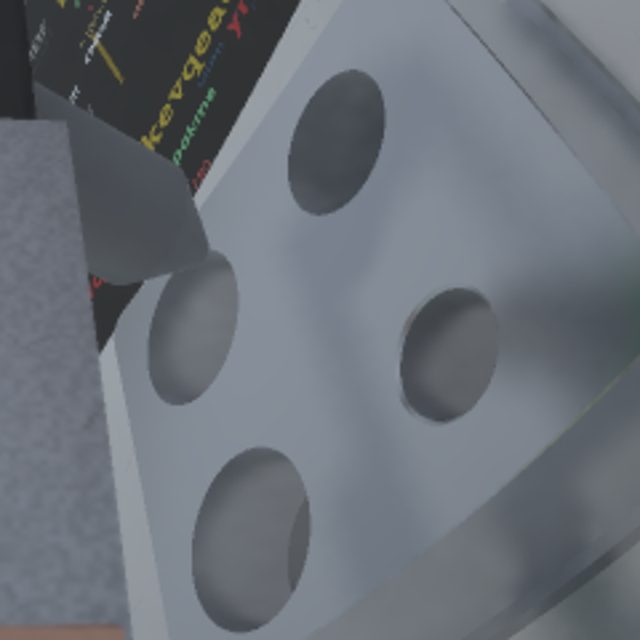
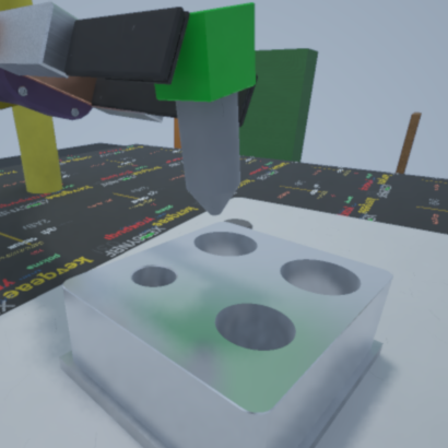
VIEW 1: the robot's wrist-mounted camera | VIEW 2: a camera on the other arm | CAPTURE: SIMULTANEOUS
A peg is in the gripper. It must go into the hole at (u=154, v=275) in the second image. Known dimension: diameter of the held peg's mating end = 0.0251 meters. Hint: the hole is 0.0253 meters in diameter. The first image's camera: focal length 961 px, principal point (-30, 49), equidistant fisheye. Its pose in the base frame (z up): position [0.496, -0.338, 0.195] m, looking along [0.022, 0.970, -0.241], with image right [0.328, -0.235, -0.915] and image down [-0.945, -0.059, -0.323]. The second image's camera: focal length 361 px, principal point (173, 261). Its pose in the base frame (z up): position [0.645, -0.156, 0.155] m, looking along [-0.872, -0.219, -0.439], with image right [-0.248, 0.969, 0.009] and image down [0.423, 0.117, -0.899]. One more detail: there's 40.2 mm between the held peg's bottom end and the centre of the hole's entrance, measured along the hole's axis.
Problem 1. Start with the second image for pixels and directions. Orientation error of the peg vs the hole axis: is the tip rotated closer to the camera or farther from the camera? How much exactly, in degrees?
farther, 9°
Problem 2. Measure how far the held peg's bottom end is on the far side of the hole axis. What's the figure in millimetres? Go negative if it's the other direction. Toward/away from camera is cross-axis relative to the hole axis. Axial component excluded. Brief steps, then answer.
The second image: tip at (215, 212), hole at (154, 275)
The first image: tip at (197, 252), hole at (444, 353)
Let g be the gap along the axis, d the offset away from the second image's camera, and s the offset to the right in the second image
s ≈ 31.2 mm
In the second image it looks 29.8 mm out along the axis: 0.88 g + 0.47 d - 0.04 s = 29.8
In the first image it looks -7.5 mm across the axis (down is positive): 1.0 d + 0.06 s = -7.5
Solving: g = 40.3 mm, d = -9.4 mm
Answer: -9.4
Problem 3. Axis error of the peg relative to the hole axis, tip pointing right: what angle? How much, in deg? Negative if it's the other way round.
8
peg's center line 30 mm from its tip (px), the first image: (78, 189)
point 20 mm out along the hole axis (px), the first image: (369, 335)
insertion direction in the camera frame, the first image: [0.92, 0.32, 0.24]
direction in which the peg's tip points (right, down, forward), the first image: [0.81, 0.48, 0.33]
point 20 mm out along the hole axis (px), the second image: (153, 242)
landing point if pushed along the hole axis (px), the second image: (210, 284)
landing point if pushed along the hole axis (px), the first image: (351, 295)
